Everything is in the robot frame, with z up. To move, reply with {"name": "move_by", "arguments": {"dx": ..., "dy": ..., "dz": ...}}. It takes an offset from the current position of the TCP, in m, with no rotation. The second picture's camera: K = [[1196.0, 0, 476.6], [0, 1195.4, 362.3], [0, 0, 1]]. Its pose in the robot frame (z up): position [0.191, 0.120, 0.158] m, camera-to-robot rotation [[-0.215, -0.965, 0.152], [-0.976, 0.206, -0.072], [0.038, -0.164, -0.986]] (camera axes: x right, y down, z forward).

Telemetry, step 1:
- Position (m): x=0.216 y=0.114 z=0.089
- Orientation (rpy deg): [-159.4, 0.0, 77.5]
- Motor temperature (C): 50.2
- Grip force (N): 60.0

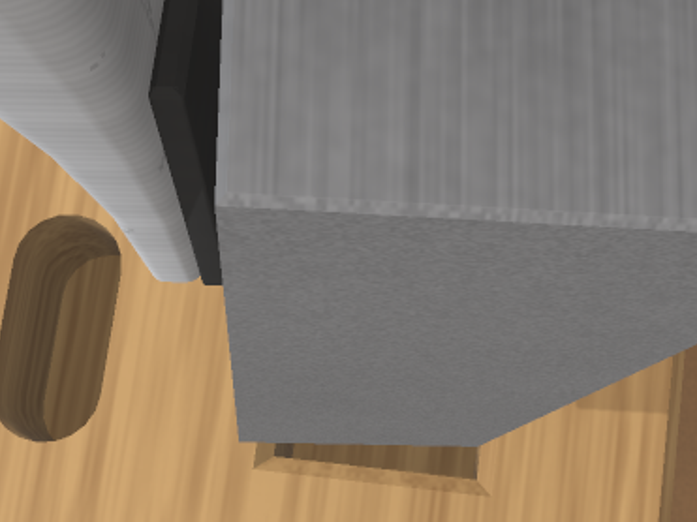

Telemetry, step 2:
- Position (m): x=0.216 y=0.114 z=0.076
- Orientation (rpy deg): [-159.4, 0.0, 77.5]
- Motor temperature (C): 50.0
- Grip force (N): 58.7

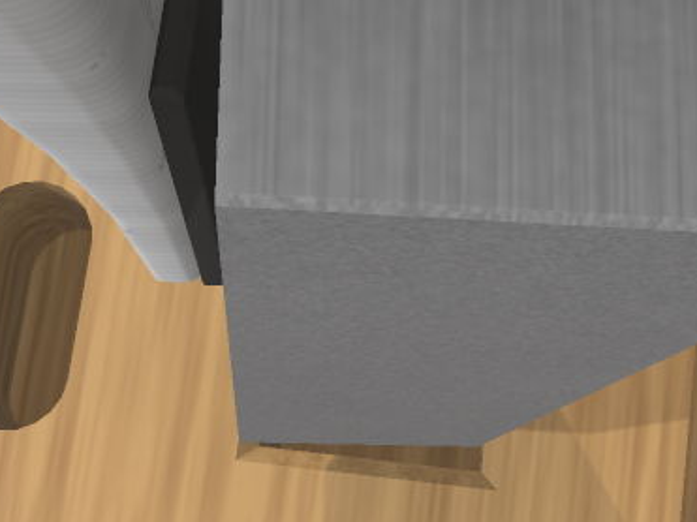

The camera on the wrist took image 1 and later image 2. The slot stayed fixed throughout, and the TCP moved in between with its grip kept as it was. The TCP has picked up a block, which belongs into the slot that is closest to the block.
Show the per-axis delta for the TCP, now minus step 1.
x=0.000 y=0.000 z=-0.013
